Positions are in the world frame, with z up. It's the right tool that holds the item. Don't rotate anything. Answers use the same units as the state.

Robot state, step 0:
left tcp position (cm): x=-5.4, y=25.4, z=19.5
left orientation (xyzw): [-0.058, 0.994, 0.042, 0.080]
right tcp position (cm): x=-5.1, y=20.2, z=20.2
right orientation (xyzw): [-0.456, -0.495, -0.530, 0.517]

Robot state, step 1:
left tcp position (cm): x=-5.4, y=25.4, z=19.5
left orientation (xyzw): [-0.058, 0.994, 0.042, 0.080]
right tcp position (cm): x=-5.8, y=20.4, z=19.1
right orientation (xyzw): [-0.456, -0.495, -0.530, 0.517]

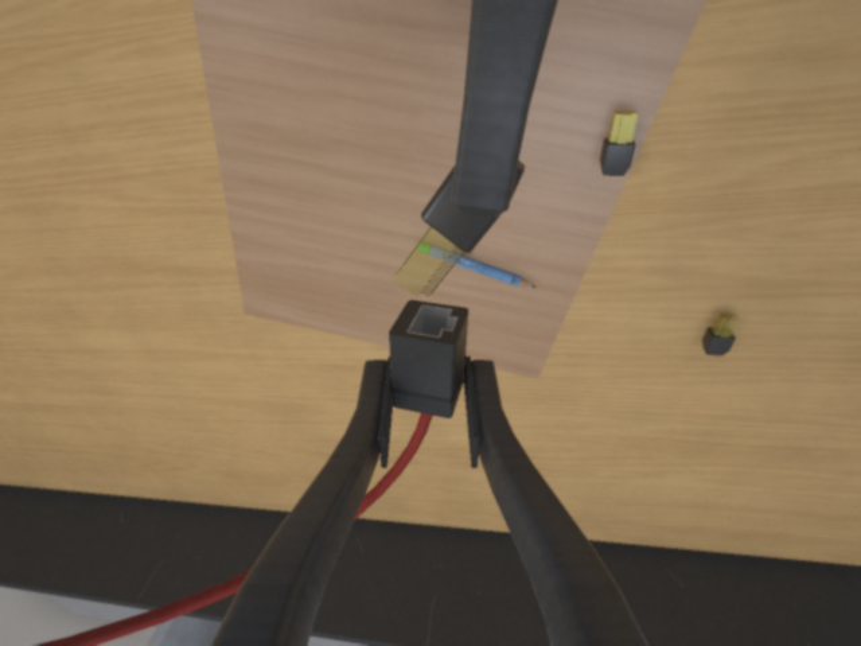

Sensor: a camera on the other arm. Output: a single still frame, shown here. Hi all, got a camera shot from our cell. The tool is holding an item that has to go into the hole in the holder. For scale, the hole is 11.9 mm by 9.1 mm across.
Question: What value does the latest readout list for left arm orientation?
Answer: [-0.058, 0.994, 0.042, 0.080]

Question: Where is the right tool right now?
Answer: x=-5.8, y=20.4, z=19.1
